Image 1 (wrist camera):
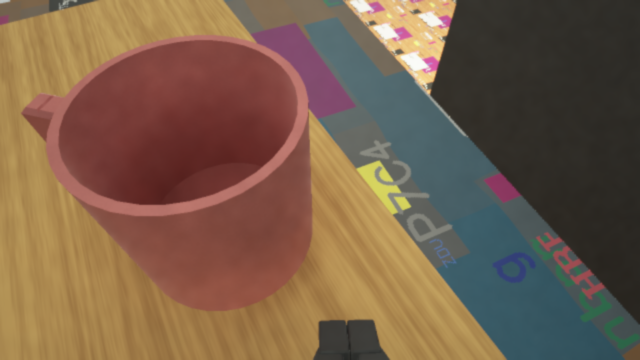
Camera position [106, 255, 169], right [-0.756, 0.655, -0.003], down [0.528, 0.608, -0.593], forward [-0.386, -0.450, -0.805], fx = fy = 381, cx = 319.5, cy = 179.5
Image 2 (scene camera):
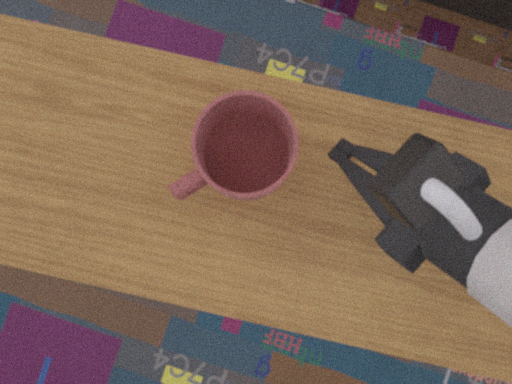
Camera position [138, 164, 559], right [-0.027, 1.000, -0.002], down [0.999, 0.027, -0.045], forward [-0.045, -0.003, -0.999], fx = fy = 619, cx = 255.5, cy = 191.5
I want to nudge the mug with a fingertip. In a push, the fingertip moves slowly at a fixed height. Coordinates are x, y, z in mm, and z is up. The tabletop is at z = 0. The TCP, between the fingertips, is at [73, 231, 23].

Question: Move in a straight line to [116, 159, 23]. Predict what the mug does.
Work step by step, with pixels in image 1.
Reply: The push goes from [346, 328] to [151, 261].
In image 1, it goes mostly left.
The center of mass is at [202, 186]. Projected to the push's height, it's at [208, 199].
The push's line passes below the center of mass.
Pushing left, below the center of mass, turns it clockwise.
Answer: It slides, and turns clockwise by about 30° (seen from above).

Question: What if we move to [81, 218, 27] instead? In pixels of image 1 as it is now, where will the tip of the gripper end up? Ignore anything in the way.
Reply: [307, 310]
